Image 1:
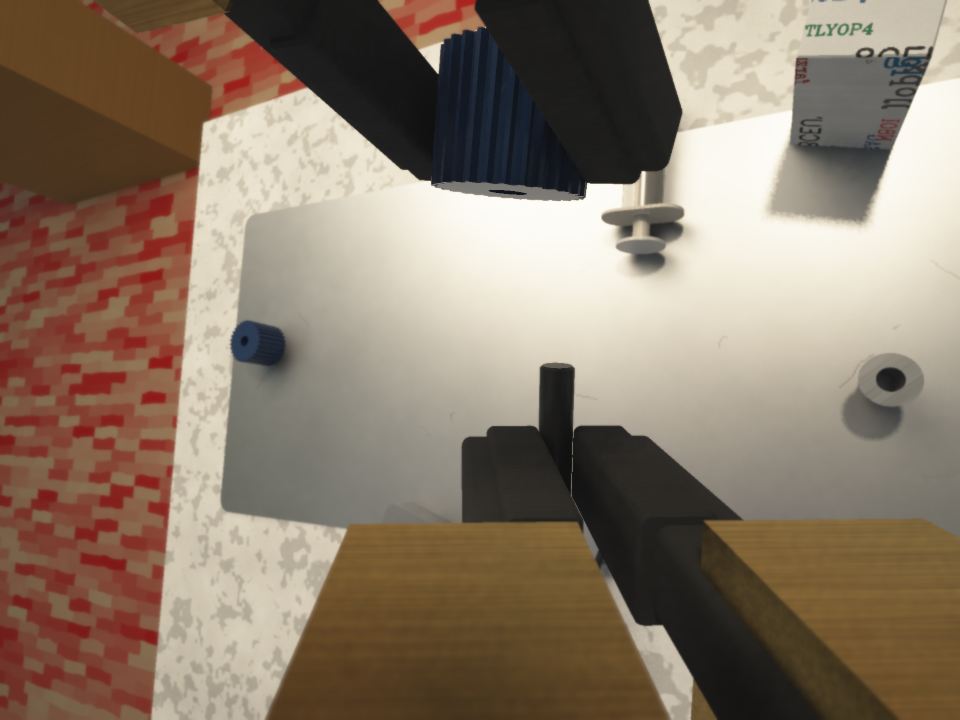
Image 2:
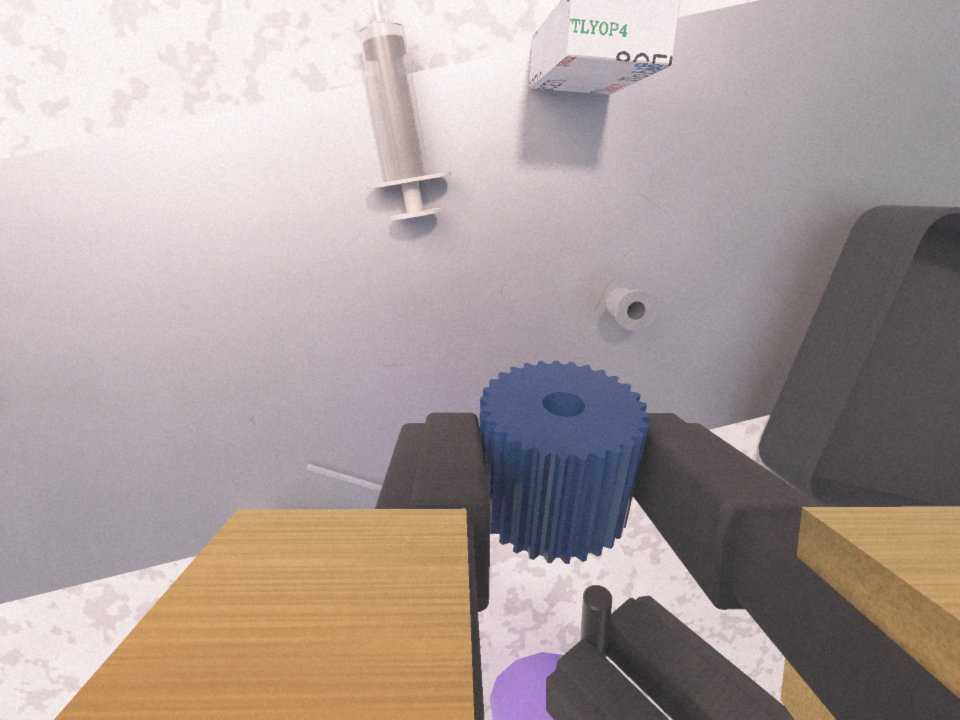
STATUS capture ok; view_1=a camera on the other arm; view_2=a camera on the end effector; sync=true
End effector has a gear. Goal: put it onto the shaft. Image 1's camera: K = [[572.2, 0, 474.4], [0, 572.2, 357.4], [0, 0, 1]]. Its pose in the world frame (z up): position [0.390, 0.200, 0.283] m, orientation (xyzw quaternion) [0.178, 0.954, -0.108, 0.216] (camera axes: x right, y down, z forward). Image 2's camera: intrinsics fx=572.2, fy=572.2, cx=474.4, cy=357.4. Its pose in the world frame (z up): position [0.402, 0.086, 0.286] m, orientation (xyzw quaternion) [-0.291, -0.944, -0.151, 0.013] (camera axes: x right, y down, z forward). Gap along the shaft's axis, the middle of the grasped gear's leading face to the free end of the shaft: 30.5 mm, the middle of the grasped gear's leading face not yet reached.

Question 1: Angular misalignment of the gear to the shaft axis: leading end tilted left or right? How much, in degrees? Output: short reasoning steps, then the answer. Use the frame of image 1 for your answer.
Leading end at x=507, y=192
10 mm back along its center line: x=513, y=133
If it were straight, that would be at x=508, y=133
The difference has a component of 5.1 px right
At about 5.7 px/mm, that's 5.1 / 5.7 = 0.9 mm
Its back end leans asin(0.9 / 10) = 5° that way, so its leading end points left
Answer: Left, 5°
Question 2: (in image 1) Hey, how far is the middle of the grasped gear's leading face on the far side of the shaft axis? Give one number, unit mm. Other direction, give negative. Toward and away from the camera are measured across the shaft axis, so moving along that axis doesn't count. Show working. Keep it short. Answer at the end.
Image 1: leading end at x=507, y=192, shaft at x=557, y=365
Image 2: leading end at x=551, y=502, shaft at x=597, y=596
Let g be the gap along the axis, d the offset away from image 1's camera, and s the offset to the right in image 1
s ≈ -9.4 mm
In image 1 it looks 30.7 mm out along the axis: 0.98 g + 0.18 d + 0.01 s = 30.7
In image 2 it looks -9.8 mm across the axis (right is positive): -0.7 d + 0.71 s = -9.8
Solving: g = 30.6 mm, d = 4.5 mm
Answer: 4.5
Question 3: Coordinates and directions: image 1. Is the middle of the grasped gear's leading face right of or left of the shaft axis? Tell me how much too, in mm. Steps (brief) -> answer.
Leading end at x=507, y=192, shaft at x=557, y=365
Gap along the axis ≈ 30.5 mm
Pushed straight on, it lands at x=505, y=360
Its miss has a component of 51.4 px left
Scale that way ≈ 5.48 px/mm
Offset = 51.4 / 5.48 = 9.4 mm
Answer: Left, 9.4 mm
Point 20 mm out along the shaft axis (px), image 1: x=560, y=251
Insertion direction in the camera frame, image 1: [0.00, 0.99, 0.17]
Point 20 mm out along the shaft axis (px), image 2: x=603, y=534
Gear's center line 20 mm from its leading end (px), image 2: x=562, y=416
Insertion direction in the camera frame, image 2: [0.06, 0.84, 0.54]
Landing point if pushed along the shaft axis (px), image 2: x=550, y=601
